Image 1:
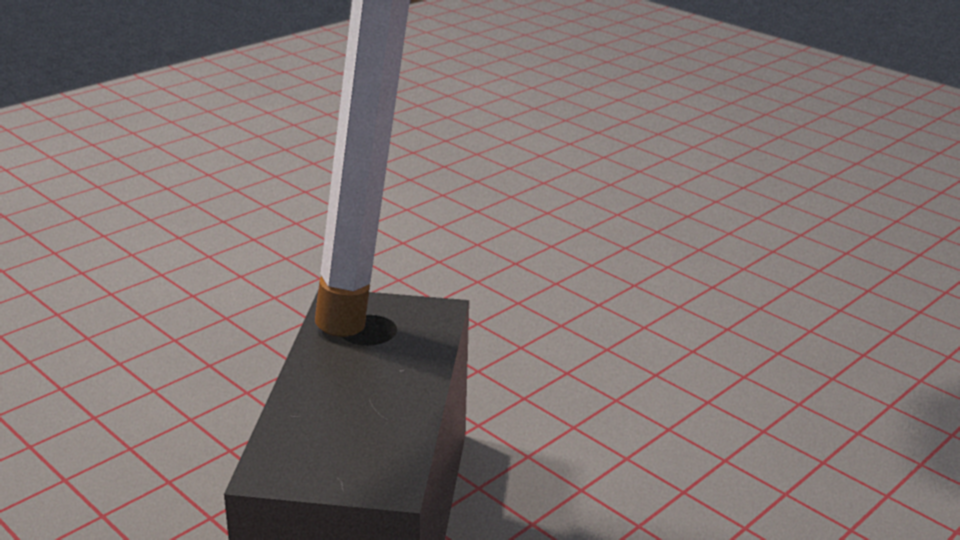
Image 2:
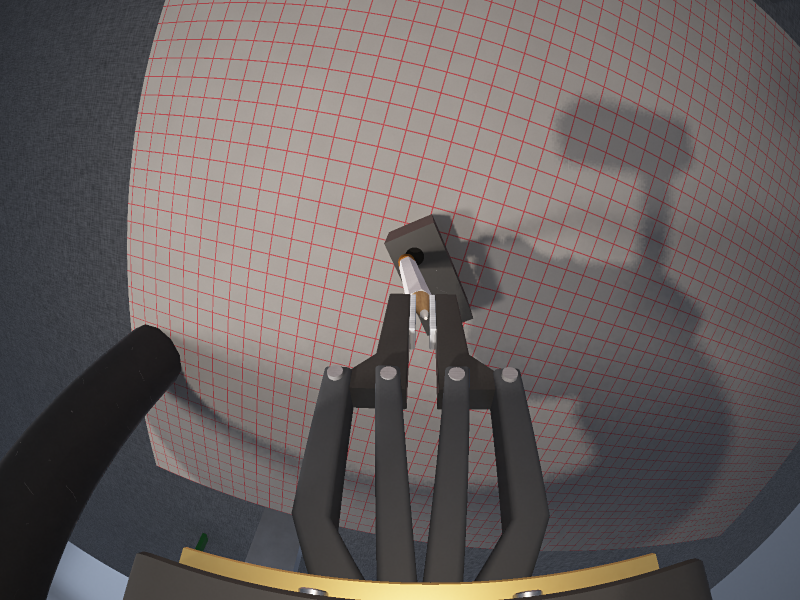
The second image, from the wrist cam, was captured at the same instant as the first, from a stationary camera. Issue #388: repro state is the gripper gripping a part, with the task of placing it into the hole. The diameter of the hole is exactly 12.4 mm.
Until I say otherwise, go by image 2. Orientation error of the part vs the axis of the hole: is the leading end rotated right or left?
left

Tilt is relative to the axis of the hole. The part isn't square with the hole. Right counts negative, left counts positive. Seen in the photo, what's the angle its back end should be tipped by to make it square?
5°

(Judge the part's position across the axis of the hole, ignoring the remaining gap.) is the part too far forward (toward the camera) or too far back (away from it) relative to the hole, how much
too far back, 3.7 mm

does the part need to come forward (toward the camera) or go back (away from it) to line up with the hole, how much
forward, 3.7 mm

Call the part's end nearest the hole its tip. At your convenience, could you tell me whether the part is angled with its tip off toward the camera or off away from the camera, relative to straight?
Away

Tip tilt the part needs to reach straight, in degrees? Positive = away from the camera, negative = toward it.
-7°
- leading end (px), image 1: (339, 326)
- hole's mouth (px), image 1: (368, 329)
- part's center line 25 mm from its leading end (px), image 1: (352, 221)
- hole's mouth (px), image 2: (414, 256)
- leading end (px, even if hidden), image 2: (406, 261)
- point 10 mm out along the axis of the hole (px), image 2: (414, 260)
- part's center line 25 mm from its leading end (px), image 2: (408, 268)
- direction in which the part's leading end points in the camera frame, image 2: [-0.07, -0.29, 0.96]
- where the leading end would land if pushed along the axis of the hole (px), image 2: (406, 261)
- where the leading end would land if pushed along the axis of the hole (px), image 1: (339, 329)
